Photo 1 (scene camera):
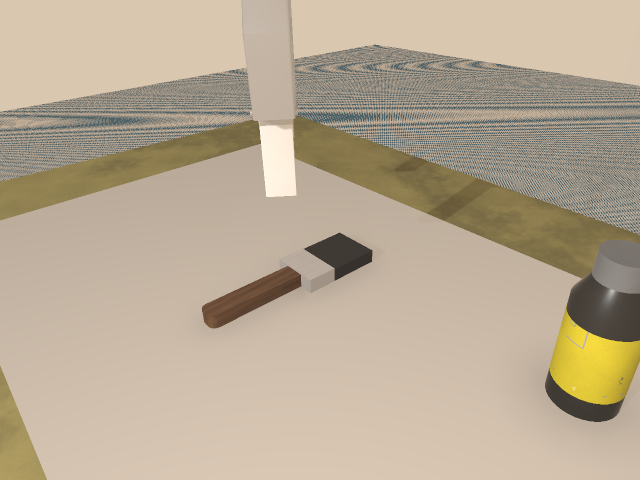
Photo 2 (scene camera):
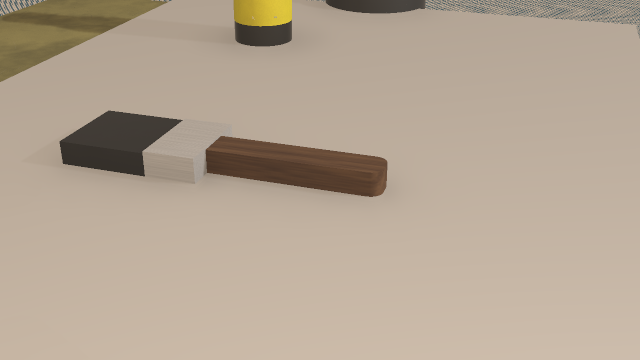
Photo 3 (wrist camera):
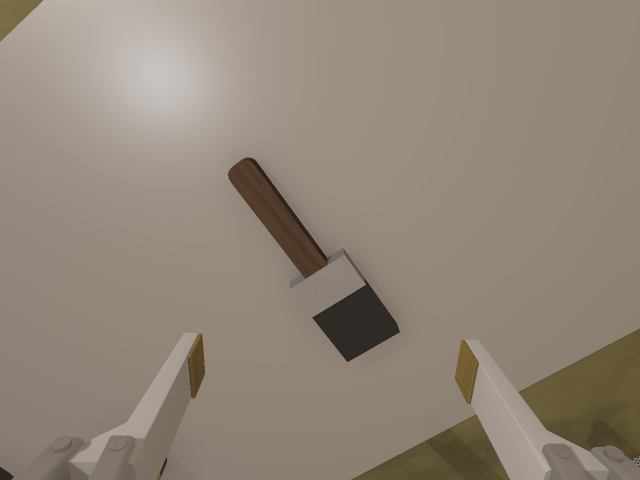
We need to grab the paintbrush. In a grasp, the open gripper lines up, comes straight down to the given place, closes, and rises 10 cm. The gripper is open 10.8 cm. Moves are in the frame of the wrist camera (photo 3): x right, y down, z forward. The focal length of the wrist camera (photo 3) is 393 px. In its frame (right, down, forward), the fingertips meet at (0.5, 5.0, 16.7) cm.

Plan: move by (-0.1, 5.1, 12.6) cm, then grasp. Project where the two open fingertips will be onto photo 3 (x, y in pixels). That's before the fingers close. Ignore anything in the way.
(252, 372) and (397, 376)

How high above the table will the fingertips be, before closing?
0.5 cm

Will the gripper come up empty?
Yes.

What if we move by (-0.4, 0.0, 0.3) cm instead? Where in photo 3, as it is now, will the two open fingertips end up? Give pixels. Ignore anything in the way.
(196, 351) and (445, 357)

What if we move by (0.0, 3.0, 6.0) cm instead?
(234, 375) and (421, 379)

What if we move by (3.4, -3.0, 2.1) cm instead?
(289, 278) and (514, 284)

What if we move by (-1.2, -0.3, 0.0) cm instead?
(174, 346) and (428, 352)

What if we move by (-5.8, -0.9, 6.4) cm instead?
(137, 306) and (321, 311)

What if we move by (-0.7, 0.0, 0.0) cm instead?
(188, 353) and (441, 359)

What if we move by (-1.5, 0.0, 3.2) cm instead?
(193, 335) and (406, 340)
